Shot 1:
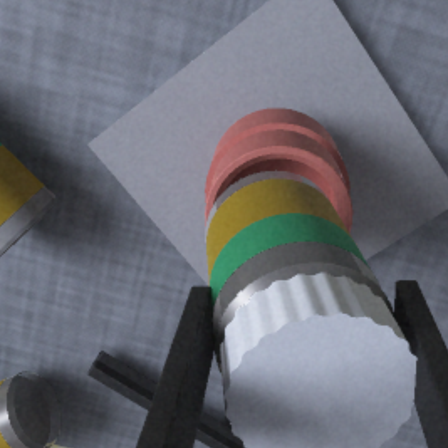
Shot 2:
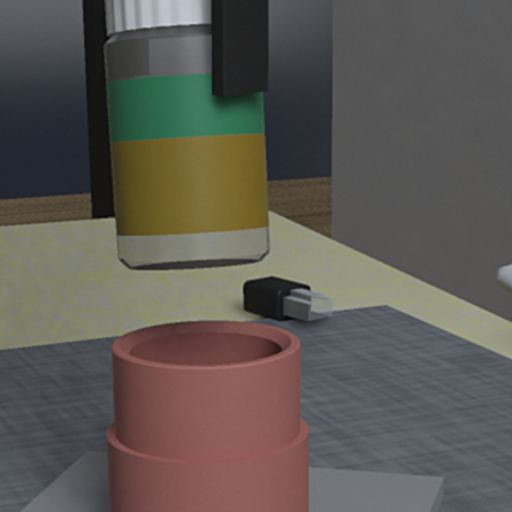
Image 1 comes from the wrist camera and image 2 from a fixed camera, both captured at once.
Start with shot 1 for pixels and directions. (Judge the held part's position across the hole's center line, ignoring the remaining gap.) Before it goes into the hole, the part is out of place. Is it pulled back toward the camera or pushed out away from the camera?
Pulled back
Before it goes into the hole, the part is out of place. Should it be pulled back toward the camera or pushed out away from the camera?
Pushed out
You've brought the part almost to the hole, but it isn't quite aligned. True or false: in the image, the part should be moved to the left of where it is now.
False
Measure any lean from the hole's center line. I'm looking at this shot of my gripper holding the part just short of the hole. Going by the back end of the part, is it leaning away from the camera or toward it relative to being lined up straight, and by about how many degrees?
Away from the camera, 3.5°
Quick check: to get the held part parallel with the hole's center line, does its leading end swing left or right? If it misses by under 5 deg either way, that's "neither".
Right
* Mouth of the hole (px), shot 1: [278, 218]
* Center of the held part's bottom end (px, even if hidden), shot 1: [270, 229]
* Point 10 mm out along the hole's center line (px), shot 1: [279, 232]
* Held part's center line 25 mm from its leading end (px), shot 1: [286, 279]
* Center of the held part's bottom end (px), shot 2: [194, 264]
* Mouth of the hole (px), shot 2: [205, 342]
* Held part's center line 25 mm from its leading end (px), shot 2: [188, 148]
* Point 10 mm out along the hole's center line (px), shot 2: [204, 299]
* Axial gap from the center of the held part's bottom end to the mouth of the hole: 18.9 mm
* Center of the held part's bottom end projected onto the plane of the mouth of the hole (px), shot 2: [196, 347]
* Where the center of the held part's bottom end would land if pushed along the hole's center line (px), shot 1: [269, 204]
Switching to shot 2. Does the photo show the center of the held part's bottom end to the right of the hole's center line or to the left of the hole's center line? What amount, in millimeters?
2.0 mm left
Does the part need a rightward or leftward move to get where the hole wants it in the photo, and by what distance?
Rightward, 2.0 mm
